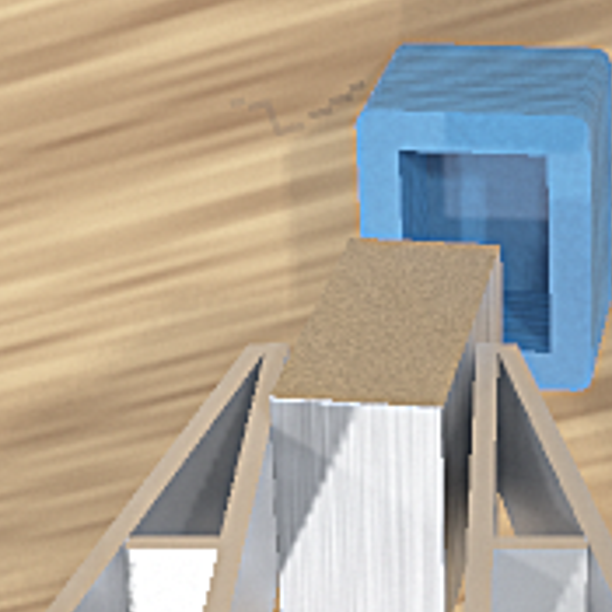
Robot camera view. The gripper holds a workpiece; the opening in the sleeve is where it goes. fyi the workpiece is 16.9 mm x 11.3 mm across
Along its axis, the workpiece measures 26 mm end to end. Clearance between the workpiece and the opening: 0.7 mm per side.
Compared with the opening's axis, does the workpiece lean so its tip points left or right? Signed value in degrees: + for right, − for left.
0

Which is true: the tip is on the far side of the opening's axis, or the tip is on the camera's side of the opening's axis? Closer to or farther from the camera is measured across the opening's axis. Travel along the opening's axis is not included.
Camera's side

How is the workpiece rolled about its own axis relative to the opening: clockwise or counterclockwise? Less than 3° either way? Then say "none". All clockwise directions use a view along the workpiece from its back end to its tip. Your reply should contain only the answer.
none
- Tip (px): [427, 344]
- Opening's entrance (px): [475, 253]
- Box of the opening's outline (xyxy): [398, 150, 550, 353]
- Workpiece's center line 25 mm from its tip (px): [362, 509]
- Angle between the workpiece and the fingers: 8°
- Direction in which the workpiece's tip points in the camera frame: [0.13, -0.40, 0.91]
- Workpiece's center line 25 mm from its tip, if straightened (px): [362, 509]
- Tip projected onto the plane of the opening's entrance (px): [477, 215]
